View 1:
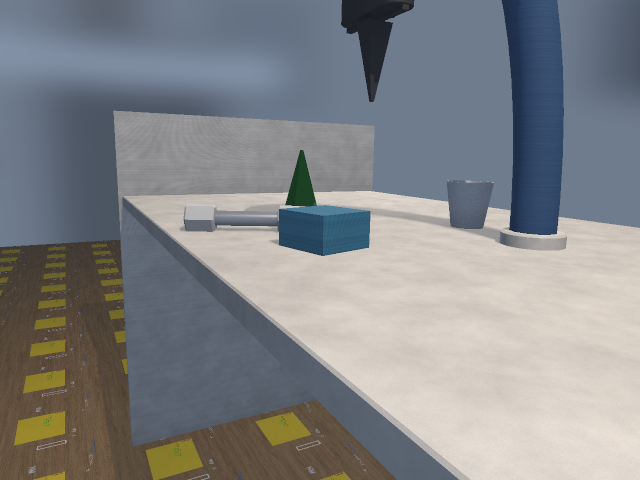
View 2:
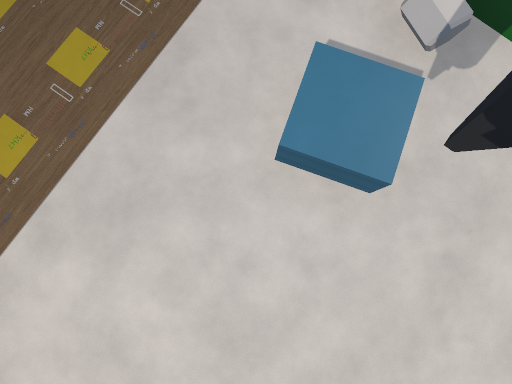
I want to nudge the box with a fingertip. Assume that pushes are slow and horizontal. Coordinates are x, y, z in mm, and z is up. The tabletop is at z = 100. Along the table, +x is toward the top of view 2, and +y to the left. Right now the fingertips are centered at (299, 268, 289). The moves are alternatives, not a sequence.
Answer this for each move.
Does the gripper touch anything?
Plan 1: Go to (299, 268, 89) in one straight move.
Yes.
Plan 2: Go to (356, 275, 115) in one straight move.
Yes.
